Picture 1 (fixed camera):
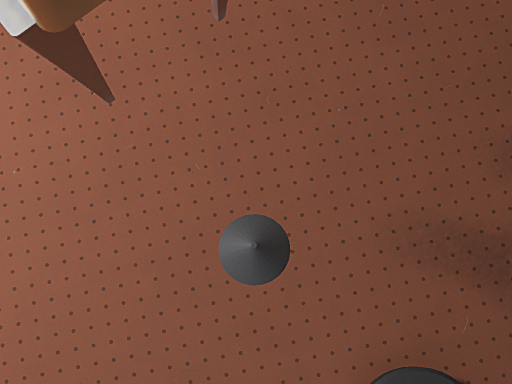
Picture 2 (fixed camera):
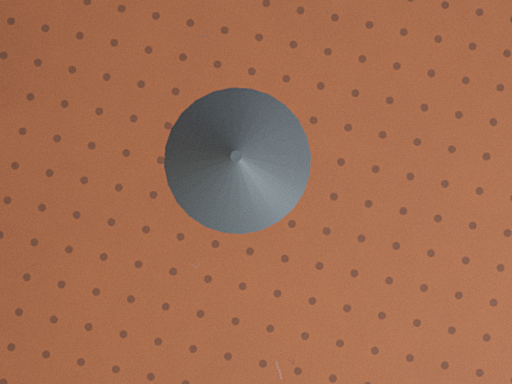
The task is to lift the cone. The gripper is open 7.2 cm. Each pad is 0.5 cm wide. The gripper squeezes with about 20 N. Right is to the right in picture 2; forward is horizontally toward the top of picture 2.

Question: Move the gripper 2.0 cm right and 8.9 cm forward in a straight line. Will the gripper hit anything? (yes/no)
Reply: no
